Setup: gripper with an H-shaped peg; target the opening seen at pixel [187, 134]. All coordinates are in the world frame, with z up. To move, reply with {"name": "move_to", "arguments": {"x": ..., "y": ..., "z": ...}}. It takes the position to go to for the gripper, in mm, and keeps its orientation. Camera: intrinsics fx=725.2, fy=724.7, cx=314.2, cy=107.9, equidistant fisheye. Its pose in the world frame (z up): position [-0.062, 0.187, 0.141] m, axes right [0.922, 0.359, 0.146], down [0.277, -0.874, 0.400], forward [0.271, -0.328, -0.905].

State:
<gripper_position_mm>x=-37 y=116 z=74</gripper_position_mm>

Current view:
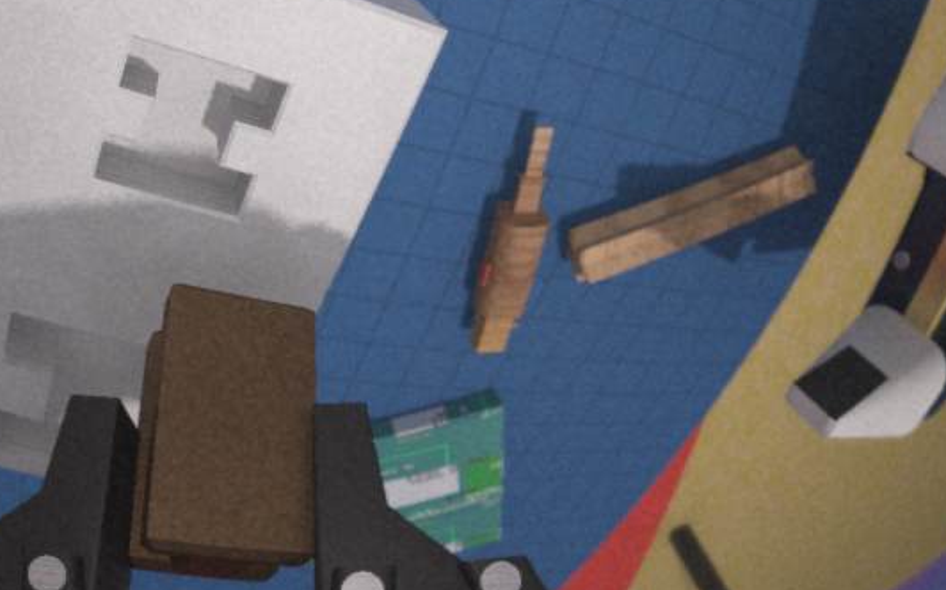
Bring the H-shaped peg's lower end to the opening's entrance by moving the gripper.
{"name": "move_to", "arguments": {"x": -50, "y": 139, "z": 65}}
